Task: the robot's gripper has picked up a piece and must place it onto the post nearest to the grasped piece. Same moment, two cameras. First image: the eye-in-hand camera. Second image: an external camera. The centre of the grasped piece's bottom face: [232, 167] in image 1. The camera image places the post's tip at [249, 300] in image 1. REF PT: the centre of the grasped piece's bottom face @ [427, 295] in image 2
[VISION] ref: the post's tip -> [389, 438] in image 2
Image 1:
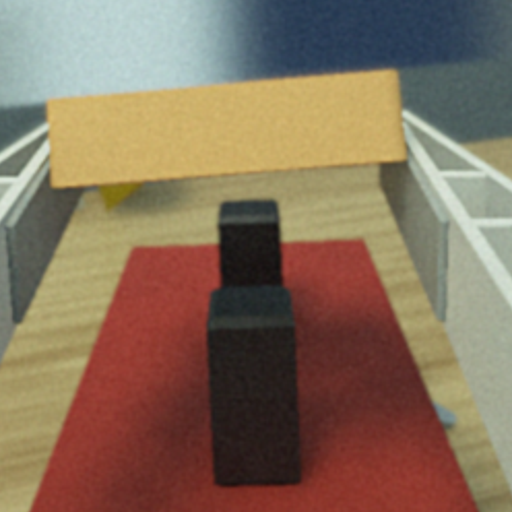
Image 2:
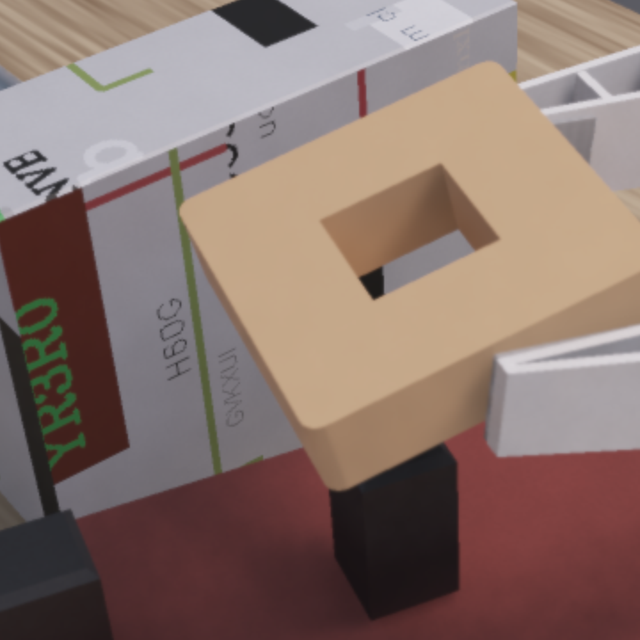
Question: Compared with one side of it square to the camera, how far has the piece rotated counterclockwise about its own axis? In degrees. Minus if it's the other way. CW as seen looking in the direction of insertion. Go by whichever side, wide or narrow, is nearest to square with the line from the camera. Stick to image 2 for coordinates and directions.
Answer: 14

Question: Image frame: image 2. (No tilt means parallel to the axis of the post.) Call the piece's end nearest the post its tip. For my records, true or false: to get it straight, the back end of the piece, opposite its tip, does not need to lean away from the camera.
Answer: False
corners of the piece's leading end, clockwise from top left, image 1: [47, 190], [111, 171], [363, 151], [411, 161]
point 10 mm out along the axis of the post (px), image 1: [247, 243]
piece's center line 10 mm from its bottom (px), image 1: [227, 105]
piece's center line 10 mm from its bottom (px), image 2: [411, 241]
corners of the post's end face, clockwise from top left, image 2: [335, 425], [410, 401], [444, 451], [367, 477]
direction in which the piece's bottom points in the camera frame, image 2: [0.21, 0.64, 0.74]
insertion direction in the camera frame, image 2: [0.03, 0.75, 0.66]
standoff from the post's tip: 24.6 mm
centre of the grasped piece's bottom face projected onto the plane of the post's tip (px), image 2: [431, 434]
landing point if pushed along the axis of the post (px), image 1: [239, 315]
